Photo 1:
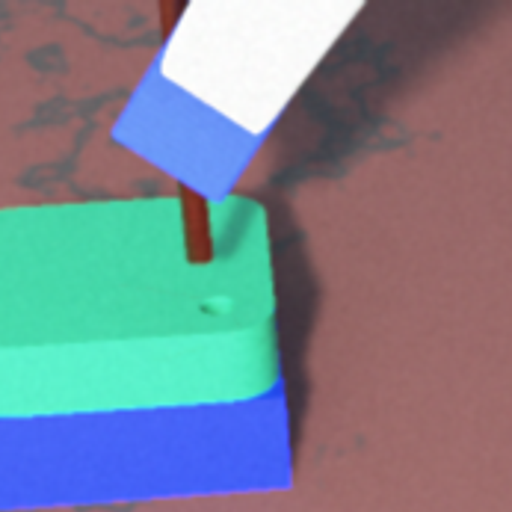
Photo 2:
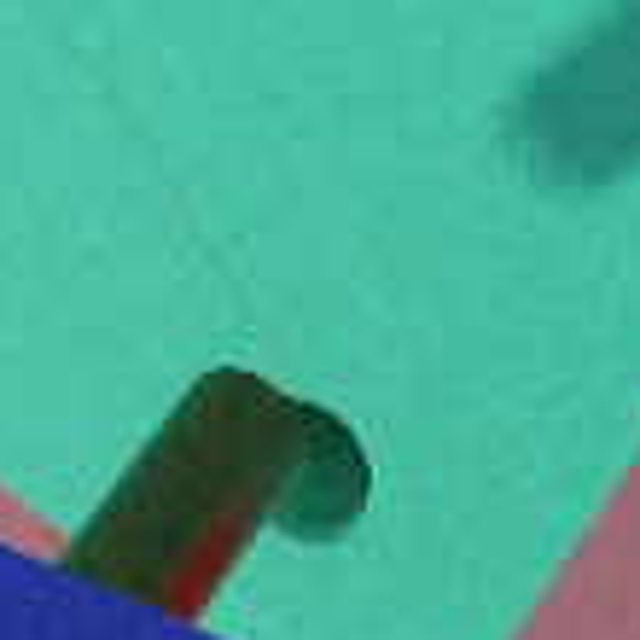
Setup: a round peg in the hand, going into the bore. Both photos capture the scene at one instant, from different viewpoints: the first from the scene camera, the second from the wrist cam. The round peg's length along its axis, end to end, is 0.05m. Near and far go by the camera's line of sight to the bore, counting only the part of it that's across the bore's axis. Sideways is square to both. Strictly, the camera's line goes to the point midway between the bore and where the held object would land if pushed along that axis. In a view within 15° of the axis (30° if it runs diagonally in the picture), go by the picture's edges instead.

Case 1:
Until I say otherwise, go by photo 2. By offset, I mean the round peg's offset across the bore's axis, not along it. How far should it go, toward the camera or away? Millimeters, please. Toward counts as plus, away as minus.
-4.8 mm
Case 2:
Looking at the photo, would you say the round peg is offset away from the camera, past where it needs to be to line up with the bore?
No
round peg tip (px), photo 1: (199, 258)
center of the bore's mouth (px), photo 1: (217, 306)
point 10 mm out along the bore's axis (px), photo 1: (212, 251)
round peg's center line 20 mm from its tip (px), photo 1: (188, 148)
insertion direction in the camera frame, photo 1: [0.01, 0.80, 0.60]
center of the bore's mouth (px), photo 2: (301, 468)
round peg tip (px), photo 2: (243, 430)
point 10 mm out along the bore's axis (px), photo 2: (198, 619)
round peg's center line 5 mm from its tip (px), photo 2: (187, 507)
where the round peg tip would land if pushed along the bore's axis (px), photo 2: (308, 340)
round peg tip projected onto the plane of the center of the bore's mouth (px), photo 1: (203, 293)
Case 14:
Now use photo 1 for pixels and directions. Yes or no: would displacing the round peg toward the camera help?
Yes
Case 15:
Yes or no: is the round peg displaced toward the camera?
No
